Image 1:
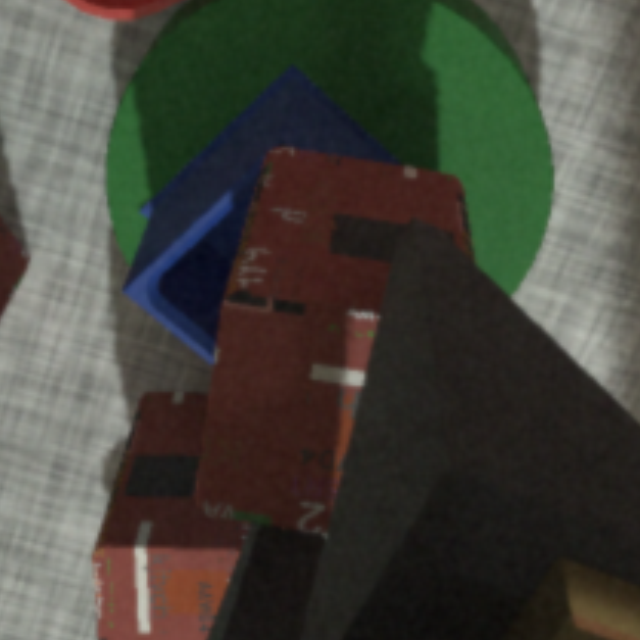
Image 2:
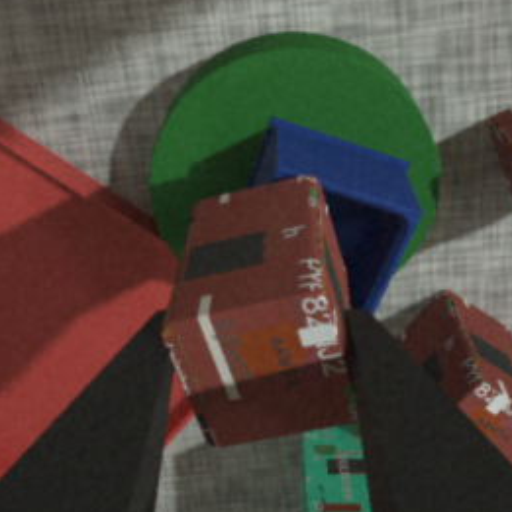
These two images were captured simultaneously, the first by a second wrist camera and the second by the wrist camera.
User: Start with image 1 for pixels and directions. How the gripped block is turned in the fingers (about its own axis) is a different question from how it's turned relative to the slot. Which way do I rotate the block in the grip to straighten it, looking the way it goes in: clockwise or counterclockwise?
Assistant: clockwise
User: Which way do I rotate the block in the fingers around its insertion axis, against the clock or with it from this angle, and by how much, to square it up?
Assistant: With the clock, 16°
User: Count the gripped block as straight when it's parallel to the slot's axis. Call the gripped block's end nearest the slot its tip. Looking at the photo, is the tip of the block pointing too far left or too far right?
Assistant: It's pointing too far right.
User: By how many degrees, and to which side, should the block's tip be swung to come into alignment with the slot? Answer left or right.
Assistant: 2 degrees, left
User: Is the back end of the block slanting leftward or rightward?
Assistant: It slants leftward.
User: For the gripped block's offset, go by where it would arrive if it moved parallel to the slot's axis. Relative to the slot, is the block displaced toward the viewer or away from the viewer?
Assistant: Toward the viewer
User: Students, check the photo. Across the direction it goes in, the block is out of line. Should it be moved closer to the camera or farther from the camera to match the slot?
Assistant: Farther
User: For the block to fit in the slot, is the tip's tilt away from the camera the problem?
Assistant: Yes
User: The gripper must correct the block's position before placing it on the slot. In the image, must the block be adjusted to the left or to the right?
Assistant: To the left
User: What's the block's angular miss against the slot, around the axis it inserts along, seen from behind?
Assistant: 36 degrees counterclockwise
